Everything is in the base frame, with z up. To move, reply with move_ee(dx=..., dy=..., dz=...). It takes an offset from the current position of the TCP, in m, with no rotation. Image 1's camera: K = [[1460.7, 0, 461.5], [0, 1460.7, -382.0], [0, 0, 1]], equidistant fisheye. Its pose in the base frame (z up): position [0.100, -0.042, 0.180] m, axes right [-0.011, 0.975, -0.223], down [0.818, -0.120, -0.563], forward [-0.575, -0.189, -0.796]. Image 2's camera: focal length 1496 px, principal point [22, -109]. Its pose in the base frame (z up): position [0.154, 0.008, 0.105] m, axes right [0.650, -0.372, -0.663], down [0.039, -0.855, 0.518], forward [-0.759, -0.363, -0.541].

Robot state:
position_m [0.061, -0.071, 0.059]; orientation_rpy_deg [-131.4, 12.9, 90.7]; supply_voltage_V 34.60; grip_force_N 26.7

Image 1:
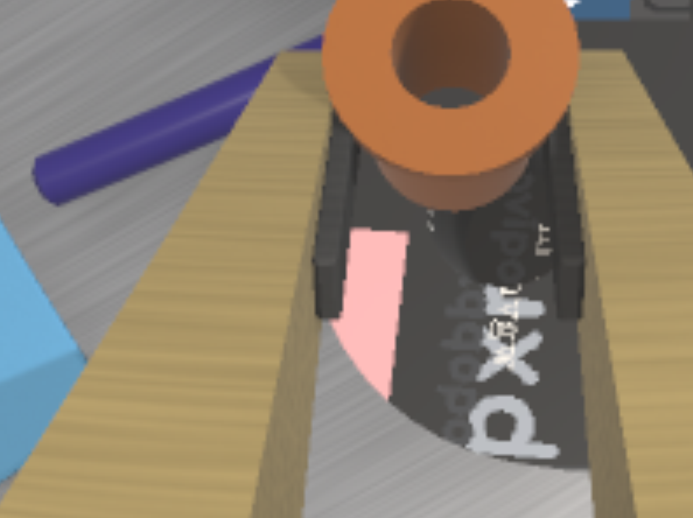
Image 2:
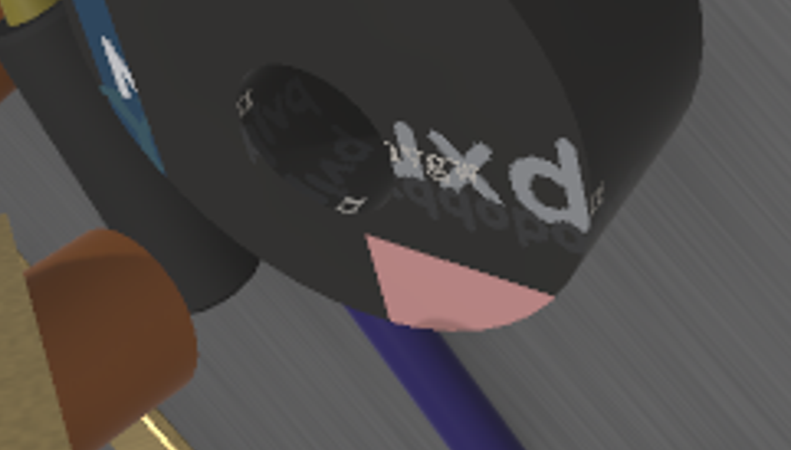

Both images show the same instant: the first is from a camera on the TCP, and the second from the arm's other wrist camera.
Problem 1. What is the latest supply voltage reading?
34.60 V

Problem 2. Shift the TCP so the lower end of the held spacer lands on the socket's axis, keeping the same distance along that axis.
move_ee(dx=0.002, dy=0.000, dz=0.000)

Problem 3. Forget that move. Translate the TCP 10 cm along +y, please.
move_ee(dx=0.000, dy=0.100, dz=0.000)
